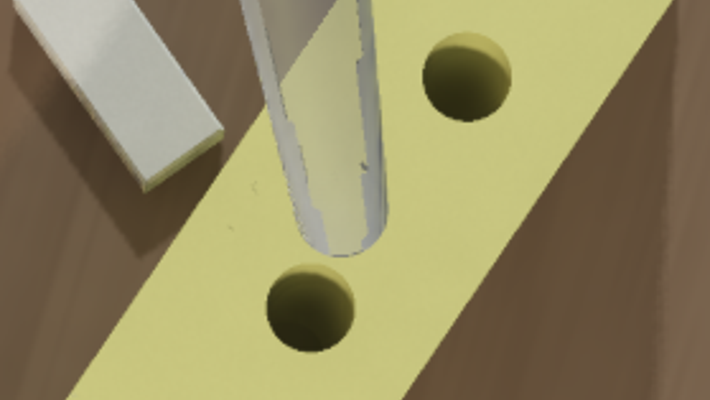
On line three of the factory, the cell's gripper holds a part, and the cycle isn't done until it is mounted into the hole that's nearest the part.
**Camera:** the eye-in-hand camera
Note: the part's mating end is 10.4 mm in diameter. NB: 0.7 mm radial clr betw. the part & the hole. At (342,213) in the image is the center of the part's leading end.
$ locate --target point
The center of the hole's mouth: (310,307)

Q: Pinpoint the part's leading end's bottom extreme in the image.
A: (342,255)

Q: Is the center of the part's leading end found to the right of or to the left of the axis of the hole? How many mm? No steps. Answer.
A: right, 0.5 mm

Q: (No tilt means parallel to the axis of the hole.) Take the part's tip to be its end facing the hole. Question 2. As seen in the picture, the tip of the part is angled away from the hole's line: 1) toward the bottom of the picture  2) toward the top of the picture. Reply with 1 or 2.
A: 1

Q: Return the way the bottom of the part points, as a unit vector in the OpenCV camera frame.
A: [0.15, 0.07, 0.99]

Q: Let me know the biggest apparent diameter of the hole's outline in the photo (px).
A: 90 px

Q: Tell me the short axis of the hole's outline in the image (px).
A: 89 px

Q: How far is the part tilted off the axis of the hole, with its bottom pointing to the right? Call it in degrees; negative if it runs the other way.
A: 8

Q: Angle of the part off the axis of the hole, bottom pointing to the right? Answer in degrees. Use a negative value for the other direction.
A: 8

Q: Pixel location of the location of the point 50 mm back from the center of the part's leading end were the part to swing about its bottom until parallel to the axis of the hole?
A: (398,84)

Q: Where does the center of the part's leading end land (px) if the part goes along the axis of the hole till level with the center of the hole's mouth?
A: (314,278)

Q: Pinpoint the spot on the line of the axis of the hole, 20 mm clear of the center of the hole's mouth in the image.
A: (323,279)

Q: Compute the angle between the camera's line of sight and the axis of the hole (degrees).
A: 11 deg

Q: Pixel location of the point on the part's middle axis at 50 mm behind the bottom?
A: (314,46)

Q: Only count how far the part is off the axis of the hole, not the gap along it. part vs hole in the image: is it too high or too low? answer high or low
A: high

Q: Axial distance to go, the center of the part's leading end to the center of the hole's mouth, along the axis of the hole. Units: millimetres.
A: Hard to tell from nearly end-on: about 19 to 45 mm. A look from the side would help.
